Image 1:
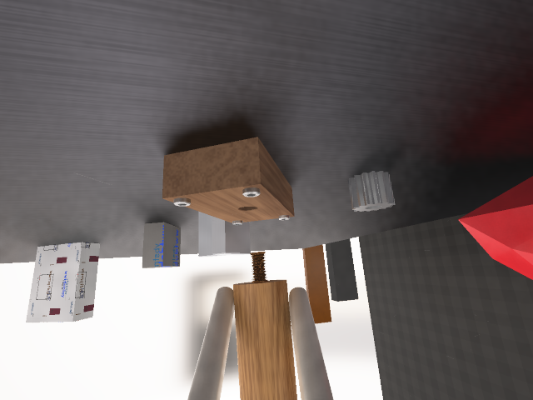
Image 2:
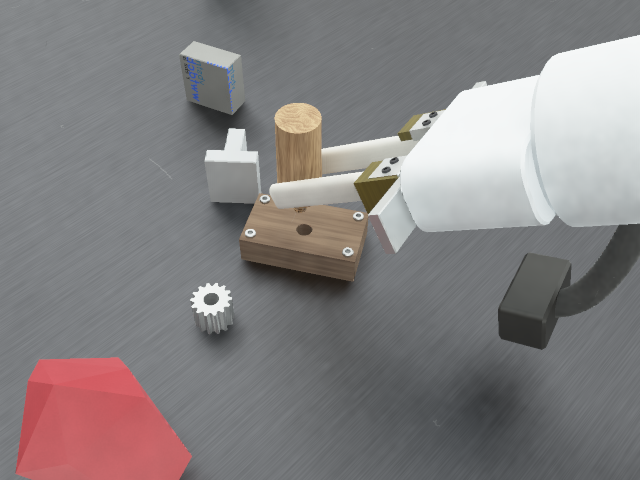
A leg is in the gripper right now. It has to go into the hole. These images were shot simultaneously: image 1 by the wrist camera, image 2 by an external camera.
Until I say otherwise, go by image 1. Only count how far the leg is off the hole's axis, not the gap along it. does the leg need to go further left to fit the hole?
yes
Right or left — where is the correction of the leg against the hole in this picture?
Left
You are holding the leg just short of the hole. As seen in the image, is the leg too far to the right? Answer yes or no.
Yes
